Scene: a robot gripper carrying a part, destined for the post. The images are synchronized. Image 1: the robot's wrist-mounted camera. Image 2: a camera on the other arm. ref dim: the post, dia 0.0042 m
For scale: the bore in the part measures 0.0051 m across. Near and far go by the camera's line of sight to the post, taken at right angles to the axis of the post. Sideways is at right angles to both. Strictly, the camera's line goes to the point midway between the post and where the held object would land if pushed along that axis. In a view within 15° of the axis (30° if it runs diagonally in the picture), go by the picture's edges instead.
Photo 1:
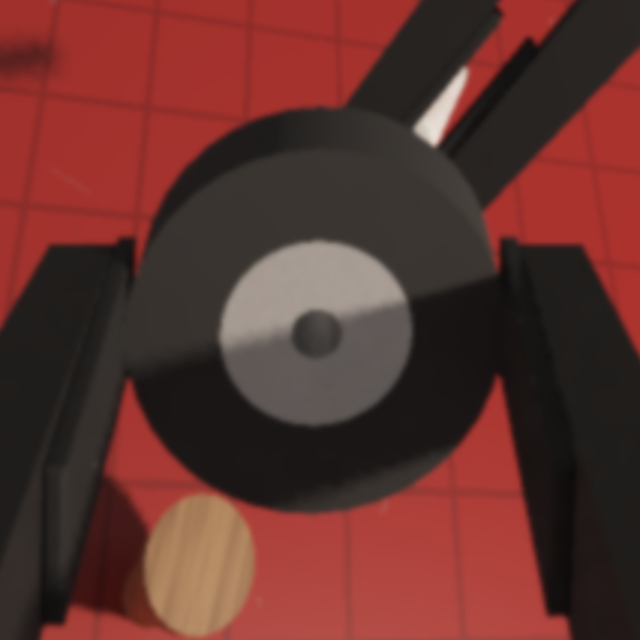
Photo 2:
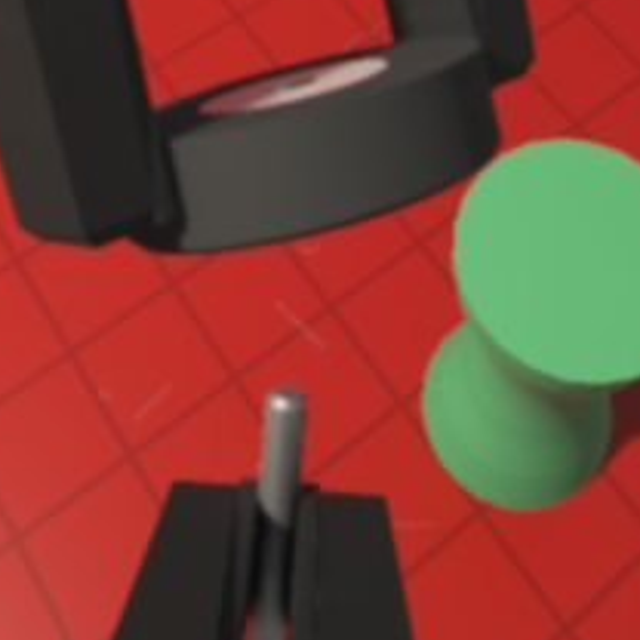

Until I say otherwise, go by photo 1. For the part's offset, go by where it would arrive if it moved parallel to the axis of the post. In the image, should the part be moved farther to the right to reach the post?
Yes

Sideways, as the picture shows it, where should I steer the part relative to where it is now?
Further right

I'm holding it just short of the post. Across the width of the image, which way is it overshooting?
To the left.

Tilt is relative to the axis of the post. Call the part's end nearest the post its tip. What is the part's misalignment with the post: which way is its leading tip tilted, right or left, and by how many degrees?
Left, 17 degrees

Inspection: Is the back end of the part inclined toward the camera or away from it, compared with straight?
The back end is inclined 10° away from the camera.

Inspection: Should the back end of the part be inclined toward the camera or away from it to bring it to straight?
The back end should be inclined 10° toward the camera.

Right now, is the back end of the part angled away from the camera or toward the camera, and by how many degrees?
Away from the camera, 10 degrees
